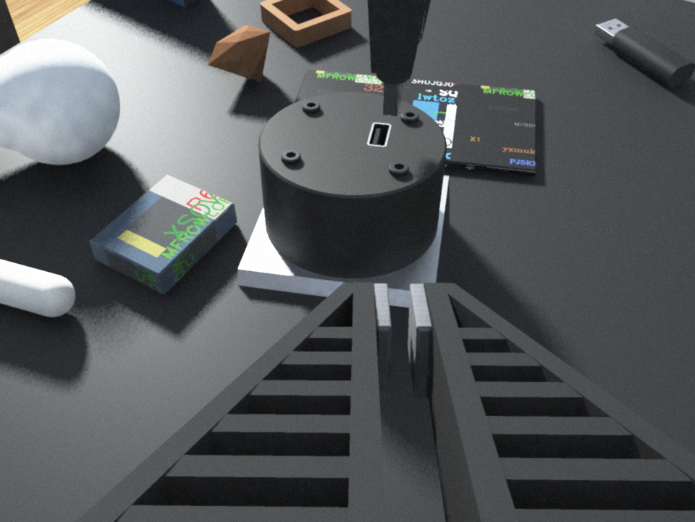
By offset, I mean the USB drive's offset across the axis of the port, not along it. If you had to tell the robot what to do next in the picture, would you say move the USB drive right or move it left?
I'd say move it left.
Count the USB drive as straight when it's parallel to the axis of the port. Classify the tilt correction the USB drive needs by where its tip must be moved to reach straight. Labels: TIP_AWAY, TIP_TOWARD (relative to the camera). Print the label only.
TIP_TOWARD
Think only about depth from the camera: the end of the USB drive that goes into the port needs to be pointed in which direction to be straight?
Toward the camera
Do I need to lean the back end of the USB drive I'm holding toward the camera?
No.
